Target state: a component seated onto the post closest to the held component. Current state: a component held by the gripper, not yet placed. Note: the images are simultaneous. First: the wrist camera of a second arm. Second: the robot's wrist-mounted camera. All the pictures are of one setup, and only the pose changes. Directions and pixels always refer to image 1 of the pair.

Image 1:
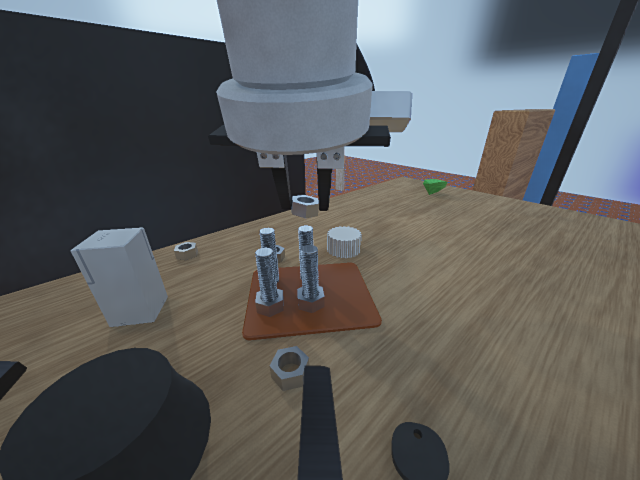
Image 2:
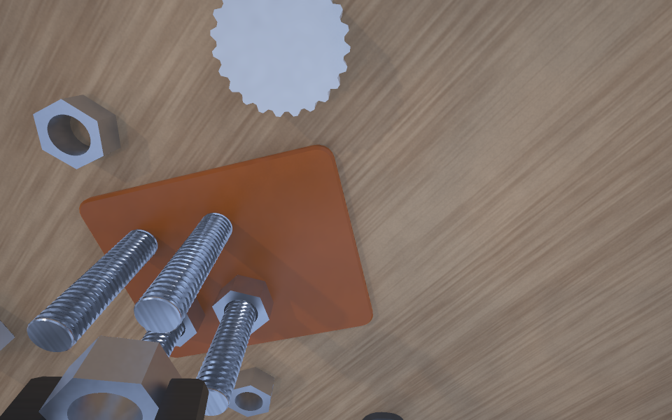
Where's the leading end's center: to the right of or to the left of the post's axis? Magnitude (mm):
0.5 mm left

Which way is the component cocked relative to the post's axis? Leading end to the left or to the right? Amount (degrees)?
7 deg left

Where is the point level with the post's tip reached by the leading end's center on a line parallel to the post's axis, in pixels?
(305,229)

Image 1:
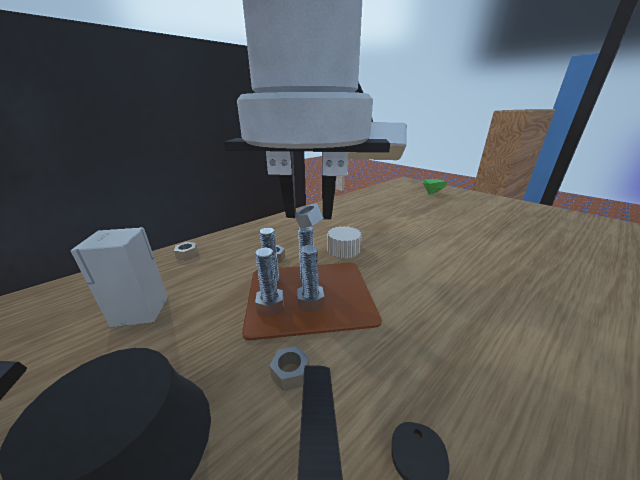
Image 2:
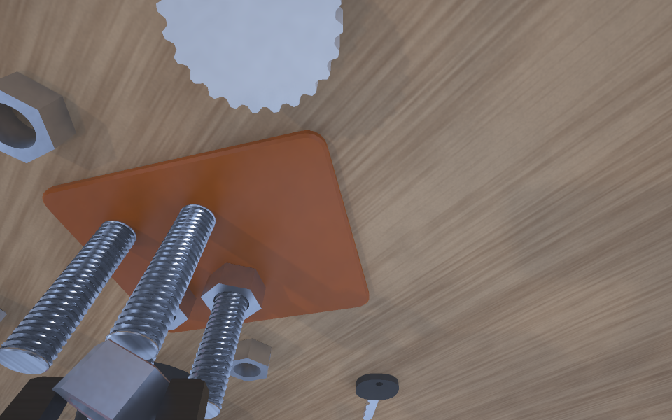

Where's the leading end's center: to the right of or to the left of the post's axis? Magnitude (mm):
4.8 mm right

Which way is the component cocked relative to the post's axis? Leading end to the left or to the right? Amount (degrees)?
22 deg right

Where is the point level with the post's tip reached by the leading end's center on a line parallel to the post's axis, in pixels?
(311,228)
